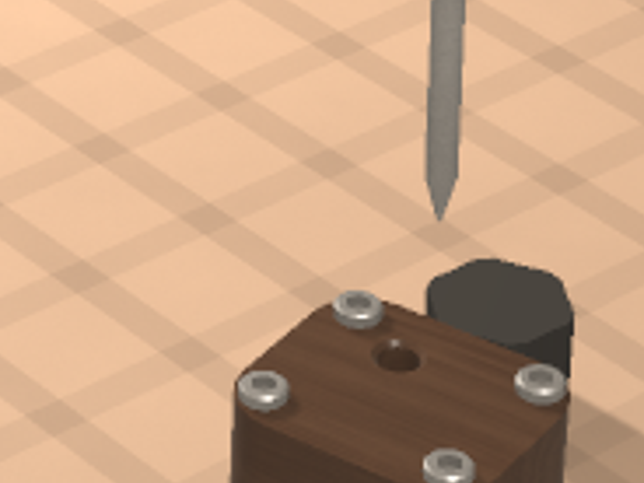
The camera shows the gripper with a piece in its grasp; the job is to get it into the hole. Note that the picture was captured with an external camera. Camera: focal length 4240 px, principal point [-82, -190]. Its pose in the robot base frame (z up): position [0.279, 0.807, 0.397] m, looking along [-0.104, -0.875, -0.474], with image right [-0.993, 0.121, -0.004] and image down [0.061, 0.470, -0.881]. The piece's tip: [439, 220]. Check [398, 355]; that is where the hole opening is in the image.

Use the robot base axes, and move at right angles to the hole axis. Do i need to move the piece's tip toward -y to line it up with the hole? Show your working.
Move to the right ≈ -4.4 mm, along [-0.97, 0.26, 0.00]
Move away from the viewer ≈ 0.7 mm, along [-0.26, -0.97, 0.00]
y: -4.4 × 0.26 + 0.7 × -0.97 = -1.8 mm
Final answer: Yes
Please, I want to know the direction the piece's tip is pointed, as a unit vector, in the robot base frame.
[0.01, 0.11, -0.99]
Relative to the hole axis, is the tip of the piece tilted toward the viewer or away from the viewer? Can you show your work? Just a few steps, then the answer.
Tip at [439, 220]
20 mm back along its center line: [444, 88]
If it were straight, that would be at [447, 96]
The difference has a component of 8.4 px away from the viewer
At about 3.92 px/mm, that's 8.4 / 3.92 = 2.1 mm
Its tail end leans asin(2.1 / 20) = 6° that way, so its tip points toward the viewer
Final answer: Toward
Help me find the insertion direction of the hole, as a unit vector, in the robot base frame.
[0.00, 0.00, -1.00]
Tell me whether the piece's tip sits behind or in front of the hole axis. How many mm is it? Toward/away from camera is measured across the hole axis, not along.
In front, 0.7 mm
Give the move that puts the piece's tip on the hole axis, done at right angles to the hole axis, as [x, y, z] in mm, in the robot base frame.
[4.1, -1.8, 0.0]
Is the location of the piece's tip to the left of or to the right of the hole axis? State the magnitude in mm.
Right, 4.4 mm
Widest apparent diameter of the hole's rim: 45 px
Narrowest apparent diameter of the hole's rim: 26 px
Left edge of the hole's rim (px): [376, 354]
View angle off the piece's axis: 63 deg
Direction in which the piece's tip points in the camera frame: [0.01, 0.93, 0.38]
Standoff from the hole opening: 23.5 mm
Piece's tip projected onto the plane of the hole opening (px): [430, 361]
